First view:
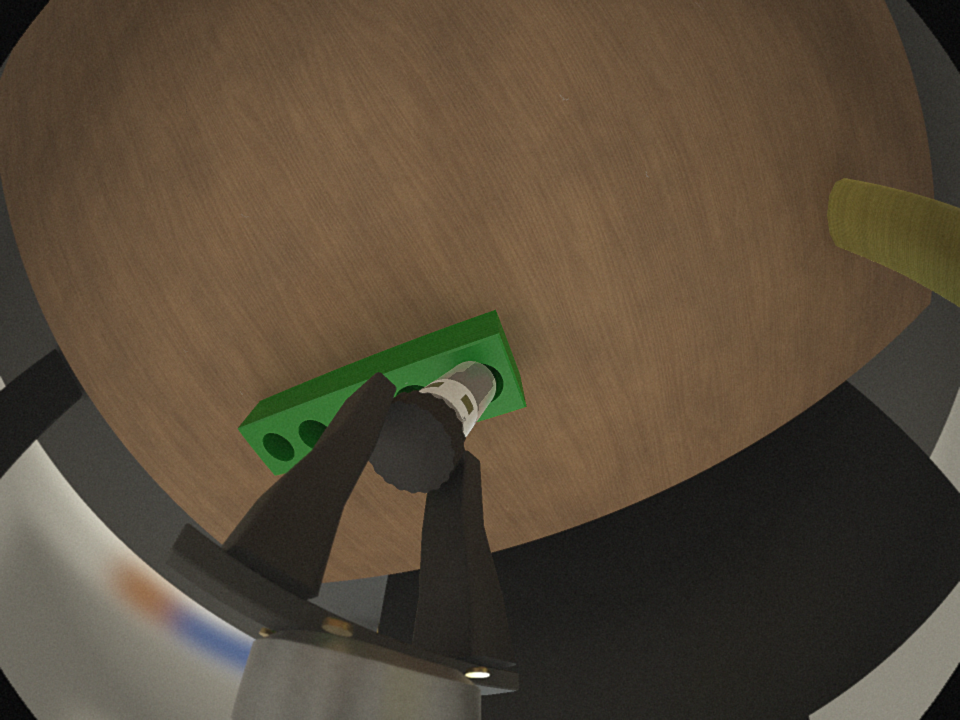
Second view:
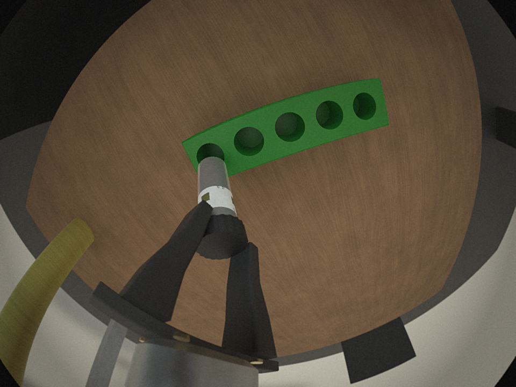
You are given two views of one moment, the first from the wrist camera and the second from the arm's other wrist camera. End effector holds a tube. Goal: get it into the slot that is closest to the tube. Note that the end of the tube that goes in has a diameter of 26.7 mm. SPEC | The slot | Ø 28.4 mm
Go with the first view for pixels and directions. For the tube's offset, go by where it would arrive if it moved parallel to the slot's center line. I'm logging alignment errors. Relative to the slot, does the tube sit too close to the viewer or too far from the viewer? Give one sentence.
It sits too close to the viewer.
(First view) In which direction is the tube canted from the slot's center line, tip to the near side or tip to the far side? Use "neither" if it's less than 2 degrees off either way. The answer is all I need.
Far side
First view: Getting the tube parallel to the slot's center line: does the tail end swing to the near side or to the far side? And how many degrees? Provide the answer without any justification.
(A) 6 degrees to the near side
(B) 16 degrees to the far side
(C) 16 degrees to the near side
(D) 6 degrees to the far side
B
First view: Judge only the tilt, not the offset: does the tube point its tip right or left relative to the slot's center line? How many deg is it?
Right, 14 degrees
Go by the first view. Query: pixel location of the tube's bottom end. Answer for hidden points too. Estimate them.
(472, 384)
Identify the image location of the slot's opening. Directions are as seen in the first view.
(479, 384)
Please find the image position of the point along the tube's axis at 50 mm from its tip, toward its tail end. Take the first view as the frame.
(441, 415)
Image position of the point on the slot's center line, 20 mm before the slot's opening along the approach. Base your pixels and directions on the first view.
(479, 404)
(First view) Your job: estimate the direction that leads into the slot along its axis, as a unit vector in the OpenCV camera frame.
[0.00, -0.48, 0.88]
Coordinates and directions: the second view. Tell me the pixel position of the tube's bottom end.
(212, 168)
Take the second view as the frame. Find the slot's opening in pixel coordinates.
(210, 157)
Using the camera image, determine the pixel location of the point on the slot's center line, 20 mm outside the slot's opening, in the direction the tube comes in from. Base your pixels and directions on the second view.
(205, 163)
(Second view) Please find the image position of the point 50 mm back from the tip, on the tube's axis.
(216, 207)
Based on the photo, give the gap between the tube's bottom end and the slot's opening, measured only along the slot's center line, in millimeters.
12.2 mm
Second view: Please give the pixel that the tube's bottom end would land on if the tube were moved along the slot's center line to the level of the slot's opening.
(214, 164)
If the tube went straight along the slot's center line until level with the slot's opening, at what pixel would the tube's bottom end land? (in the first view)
(472, 373)
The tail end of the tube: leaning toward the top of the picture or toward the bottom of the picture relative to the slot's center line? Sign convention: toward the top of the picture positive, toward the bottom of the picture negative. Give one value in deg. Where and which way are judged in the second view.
-16
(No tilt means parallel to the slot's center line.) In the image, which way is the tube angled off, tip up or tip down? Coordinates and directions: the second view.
Tip up
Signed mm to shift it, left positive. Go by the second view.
3.8 mm
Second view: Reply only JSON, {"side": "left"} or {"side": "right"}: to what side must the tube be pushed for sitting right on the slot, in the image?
{"side": "left"}
